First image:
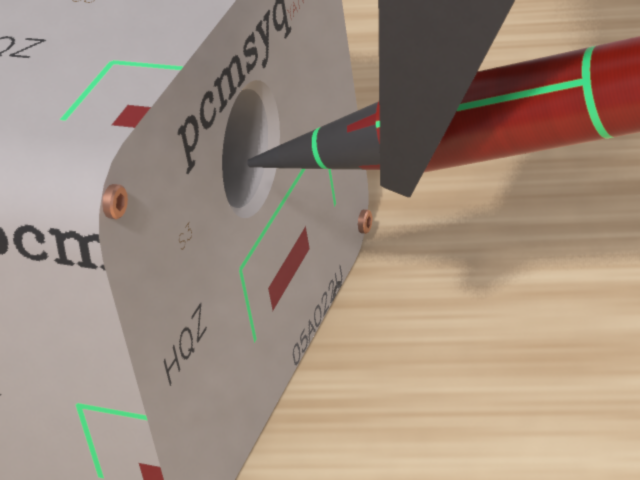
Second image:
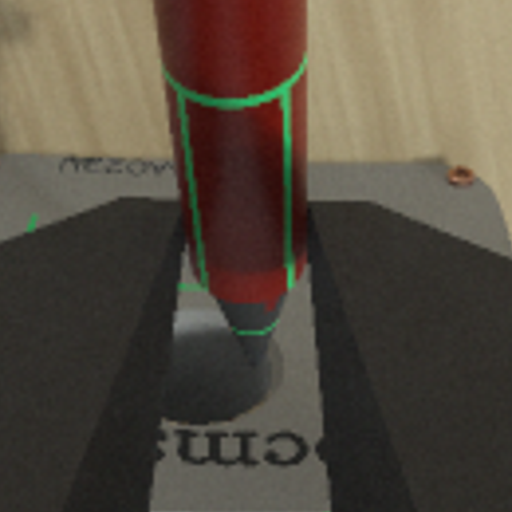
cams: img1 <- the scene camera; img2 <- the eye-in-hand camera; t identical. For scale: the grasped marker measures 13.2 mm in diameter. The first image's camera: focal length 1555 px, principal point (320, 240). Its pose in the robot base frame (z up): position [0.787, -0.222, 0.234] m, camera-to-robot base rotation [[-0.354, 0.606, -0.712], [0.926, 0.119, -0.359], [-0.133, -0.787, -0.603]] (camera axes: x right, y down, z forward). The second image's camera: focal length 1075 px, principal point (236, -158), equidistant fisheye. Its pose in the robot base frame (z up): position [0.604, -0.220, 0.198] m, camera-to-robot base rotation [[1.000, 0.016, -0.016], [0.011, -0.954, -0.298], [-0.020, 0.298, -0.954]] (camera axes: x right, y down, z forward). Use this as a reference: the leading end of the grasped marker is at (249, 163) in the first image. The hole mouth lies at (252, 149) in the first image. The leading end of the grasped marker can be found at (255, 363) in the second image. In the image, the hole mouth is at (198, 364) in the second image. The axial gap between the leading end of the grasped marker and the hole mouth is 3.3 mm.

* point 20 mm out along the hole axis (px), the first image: (365, 161)
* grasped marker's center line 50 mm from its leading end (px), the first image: (540, 104)
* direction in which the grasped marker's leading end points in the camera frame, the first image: [-0.86, 0.15, 0.48]
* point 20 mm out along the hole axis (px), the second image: (197, 252)
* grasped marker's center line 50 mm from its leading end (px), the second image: (238, 118)
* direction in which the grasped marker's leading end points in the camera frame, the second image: [0.05, 0.83, 0.56]
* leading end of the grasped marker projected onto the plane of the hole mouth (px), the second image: (255, 380)
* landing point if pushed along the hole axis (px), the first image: (230, 161)
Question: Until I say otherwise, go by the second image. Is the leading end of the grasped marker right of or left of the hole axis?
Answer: right
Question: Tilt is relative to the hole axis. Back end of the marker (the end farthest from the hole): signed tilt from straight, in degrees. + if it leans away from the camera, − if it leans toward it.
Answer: -16.9°
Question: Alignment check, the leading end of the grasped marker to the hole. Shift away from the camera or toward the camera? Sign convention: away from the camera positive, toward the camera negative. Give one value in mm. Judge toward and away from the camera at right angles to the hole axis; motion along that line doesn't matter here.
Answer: 3.1
